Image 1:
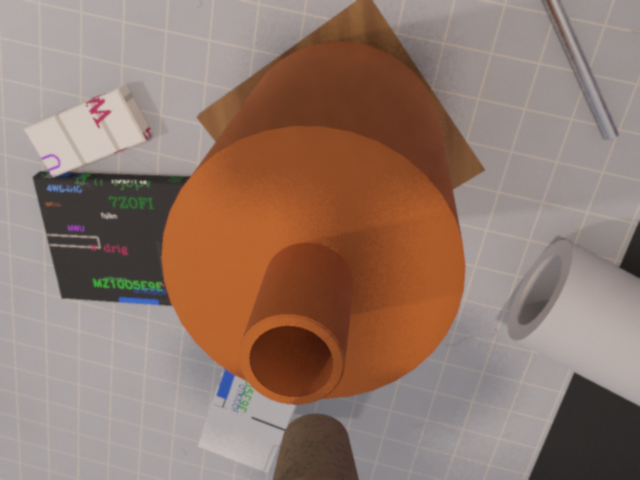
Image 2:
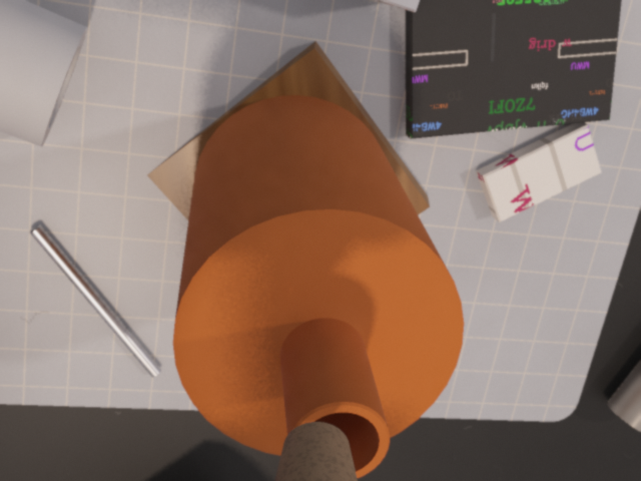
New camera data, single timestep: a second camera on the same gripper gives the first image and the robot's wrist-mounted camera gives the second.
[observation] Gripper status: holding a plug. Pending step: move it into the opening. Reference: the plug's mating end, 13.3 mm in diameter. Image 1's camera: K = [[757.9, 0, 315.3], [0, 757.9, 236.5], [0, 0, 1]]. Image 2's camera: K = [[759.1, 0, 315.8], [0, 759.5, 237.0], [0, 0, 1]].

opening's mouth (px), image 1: [291, 362]
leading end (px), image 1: [315, 440]
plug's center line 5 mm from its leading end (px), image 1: [315, 462]
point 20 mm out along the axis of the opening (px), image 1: [272, 443]
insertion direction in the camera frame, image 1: [0.10, -0.41, 0.91]
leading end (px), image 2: [316, 448]
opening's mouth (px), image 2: [339, 444]
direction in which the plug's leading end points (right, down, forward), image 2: [0.00, -0.42, 0.91]
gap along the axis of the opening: 9.5 mm
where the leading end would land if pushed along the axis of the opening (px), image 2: [310, 410]
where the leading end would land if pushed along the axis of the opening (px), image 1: [321, 403]
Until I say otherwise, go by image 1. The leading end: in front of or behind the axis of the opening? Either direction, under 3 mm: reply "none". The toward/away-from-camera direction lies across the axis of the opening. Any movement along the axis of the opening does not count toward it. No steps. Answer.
behind
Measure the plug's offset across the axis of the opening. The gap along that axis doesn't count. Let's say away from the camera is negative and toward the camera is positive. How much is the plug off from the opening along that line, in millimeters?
-6.8 mm
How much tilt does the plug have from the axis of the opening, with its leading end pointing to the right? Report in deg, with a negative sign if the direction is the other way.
-6
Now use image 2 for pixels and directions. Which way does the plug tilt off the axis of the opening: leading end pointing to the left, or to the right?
right
